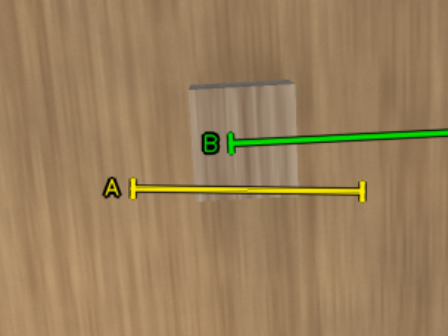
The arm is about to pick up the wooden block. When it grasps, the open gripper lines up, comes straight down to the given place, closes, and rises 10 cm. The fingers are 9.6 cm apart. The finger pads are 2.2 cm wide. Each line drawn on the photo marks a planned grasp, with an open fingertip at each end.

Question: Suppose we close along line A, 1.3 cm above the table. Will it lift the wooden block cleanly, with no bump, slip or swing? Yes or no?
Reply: Yes
